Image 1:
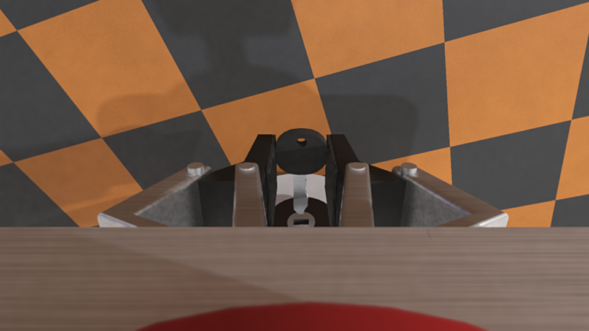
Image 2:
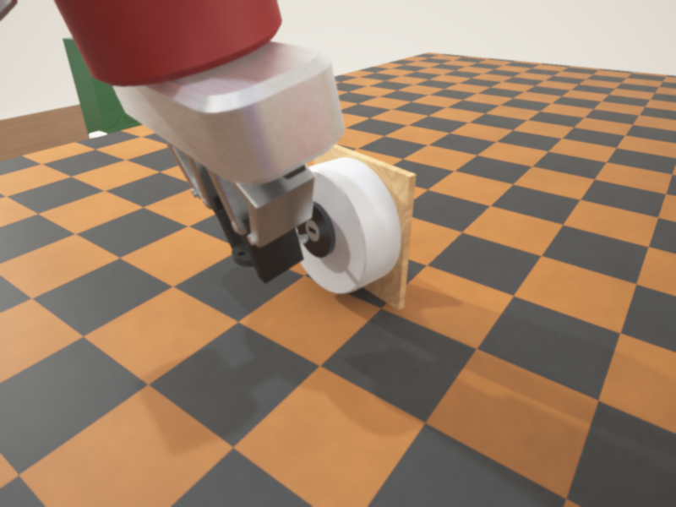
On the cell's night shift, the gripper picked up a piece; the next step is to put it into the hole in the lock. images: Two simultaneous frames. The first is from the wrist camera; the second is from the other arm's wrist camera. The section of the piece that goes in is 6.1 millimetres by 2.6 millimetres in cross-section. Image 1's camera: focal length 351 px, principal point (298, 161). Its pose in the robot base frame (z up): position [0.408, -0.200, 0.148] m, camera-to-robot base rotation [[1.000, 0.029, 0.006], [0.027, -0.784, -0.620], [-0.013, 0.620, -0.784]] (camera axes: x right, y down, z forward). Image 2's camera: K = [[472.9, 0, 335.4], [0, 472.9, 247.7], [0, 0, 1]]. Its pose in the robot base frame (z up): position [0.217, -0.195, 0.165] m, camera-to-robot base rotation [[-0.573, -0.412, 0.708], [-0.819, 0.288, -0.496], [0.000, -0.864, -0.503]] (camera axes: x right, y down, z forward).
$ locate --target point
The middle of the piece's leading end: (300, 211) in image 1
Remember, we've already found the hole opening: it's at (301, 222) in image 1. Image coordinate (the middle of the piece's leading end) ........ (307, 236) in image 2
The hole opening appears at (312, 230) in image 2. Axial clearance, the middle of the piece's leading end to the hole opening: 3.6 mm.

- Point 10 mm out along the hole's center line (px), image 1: (299, 205)

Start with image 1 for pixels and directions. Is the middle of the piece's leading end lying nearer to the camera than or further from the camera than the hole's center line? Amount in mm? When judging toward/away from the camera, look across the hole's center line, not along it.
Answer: 2.7 mm further

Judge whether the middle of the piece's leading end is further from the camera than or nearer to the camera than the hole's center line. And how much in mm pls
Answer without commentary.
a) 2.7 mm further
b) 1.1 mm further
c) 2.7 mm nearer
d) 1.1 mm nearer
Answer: a

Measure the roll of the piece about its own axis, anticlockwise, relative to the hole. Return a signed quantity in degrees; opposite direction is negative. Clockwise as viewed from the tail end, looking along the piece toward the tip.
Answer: 0.7
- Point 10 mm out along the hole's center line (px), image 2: (297, 236)
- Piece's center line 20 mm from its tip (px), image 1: (301, 178)
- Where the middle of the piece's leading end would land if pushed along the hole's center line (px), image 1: (301, 217)
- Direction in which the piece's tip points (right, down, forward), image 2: [0.80, -0.27, 0.53]
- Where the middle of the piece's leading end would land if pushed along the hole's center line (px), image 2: (312, 234)
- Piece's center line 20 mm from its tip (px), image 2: (275, 246)

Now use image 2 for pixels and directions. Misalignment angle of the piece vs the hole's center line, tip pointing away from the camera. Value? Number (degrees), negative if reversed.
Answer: -1.6
